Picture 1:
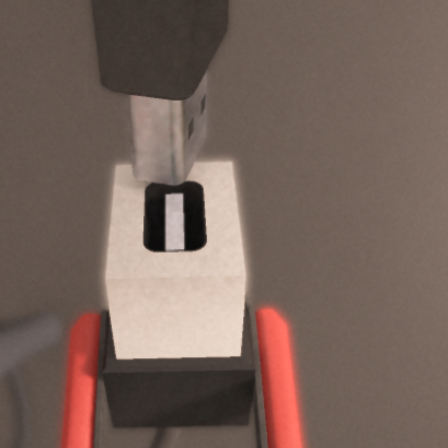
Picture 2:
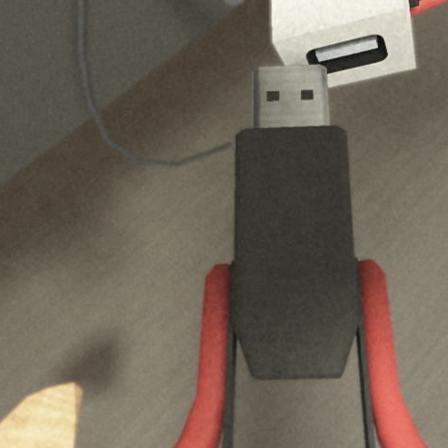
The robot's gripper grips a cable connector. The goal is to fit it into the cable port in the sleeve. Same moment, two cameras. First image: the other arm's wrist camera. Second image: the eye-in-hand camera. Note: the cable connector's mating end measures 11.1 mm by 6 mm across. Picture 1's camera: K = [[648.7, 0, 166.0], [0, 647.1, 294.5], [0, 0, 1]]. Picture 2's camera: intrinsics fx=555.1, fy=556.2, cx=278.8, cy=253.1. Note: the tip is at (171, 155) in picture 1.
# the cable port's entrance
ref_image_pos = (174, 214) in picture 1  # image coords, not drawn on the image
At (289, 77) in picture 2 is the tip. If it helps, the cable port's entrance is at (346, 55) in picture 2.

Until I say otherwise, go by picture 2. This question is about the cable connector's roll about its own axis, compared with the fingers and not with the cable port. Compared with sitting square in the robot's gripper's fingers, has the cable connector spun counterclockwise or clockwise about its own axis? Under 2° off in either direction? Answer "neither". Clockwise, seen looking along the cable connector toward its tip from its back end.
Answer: neither
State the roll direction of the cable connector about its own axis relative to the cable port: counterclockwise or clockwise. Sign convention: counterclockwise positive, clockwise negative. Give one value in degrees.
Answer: -17.4
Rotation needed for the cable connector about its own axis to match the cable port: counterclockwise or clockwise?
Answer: counterclockwise
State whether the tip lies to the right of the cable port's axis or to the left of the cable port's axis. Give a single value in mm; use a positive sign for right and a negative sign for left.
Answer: -8.6
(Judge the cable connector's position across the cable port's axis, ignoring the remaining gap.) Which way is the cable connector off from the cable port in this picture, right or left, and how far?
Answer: Left, 8.6 mm
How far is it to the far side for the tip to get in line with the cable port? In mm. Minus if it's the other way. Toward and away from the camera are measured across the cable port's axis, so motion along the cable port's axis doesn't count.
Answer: -2.5
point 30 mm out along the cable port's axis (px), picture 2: (359, 250)
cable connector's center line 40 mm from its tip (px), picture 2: (296, 342)
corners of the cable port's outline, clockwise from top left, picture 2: (302, 51), (382, 31), (389, 59), (315, 76)
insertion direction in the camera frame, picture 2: [-0.01, -0.95, 0.32]
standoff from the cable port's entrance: 1.2 mm
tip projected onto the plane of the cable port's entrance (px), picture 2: (289, 70)
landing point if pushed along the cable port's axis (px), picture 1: (171, 163)
